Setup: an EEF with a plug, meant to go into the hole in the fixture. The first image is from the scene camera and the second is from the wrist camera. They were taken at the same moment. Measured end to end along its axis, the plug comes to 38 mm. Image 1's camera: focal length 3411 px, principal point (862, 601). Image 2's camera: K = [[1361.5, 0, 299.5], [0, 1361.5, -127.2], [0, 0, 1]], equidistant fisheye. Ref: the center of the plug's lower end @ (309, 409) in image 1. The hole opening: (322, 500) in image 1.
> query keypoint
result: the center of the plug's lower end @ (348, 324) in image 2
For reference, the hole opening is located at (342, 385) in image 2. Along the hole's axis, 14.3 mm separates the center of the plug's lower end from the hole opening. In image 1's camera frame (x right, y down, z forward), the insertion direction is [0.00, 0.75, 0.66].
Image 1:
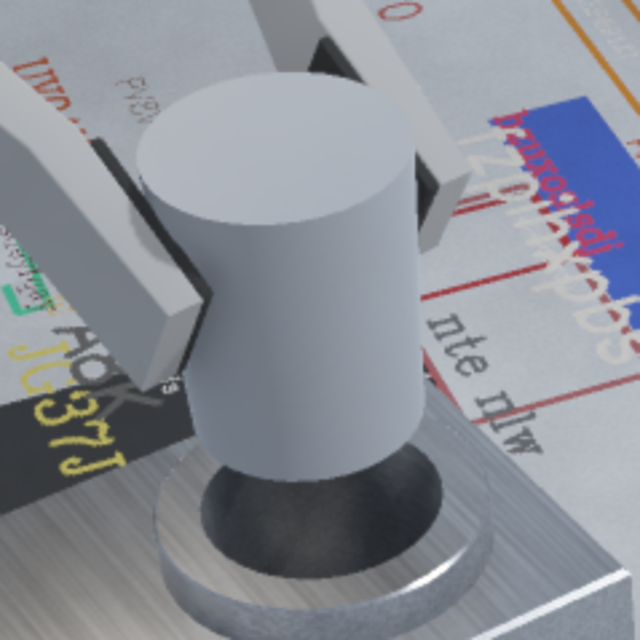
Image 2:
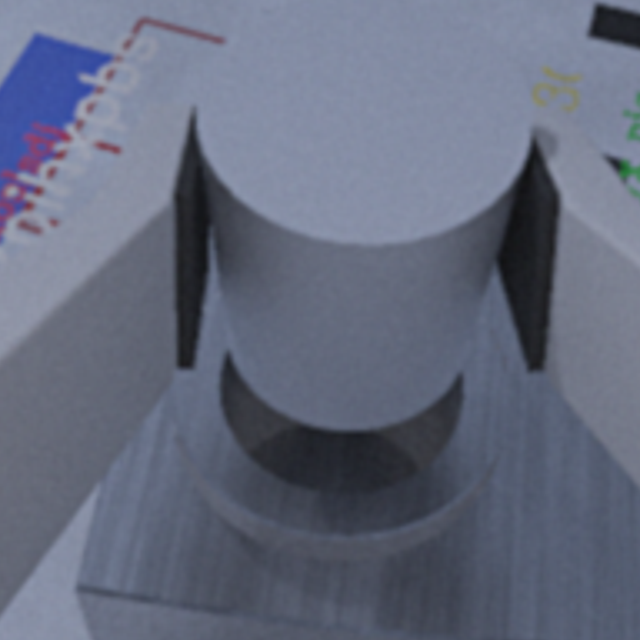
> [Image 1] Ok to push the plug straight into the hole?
Yes. It's lined up and straight, so slide it straight in.

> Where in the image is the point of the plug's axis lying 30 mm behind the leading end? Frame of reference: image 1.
(282, 202)

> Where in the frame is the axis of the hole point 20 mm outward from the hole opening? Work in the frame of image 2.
(350, 297)

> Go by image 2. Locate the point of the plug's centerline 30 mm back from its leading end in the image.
(361, 159)

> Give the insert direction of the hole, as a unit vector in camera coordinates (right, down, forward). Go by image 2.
[-0.02, 0.78, 0.63]

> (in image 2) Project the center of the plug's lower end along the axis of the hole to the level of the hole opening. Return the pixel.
(342, 385)

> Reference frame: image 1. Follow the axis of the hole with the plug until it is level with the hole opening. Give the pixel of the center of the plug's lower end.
(321, 500)
